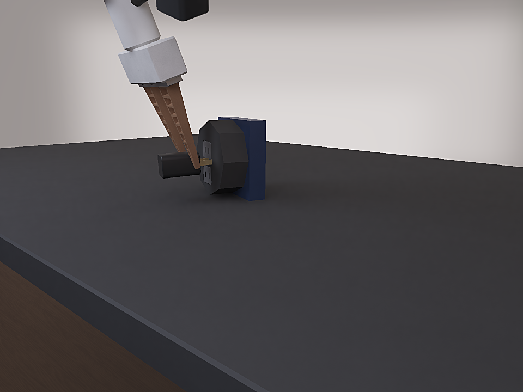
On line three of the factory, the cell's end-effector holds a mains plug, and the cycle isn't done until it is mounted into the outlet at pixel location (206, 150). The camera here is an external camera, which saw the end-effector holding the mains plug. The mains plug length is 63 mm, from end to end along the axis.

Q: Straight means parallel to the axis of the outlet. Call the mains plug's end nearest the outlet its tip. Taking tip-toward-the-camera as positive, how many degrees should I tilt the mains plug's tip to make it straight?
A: -5.7 degrees
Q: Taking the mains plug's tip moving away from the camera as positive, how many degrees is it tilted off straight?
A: -5.7°
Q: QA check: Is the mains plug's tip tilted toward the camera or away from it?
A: The tip is tilted 5.7° toward the camera.
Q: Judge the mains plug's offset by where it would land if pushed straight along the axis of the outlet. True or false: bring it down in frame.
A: False
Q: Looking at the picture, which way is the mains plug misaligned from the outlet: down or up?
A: Down
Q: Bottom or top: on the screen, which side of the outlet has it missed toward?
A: bottom
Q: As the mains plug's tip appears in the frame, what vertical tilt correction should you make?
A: Tip tilted down
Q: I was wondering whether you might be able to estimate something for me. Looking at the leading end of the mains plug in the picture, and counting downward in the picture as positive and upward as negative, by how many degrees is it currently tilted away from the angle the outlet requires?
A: -2.3°
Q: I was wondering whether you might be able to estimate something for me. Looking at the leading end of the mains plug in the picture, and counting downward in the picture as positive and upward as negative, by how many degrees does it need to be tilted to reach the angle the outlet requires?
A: +2.3°
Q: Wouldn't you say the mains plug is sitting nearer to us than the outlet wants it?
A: Yes
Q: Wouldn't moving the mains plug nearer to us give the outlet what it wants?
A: No
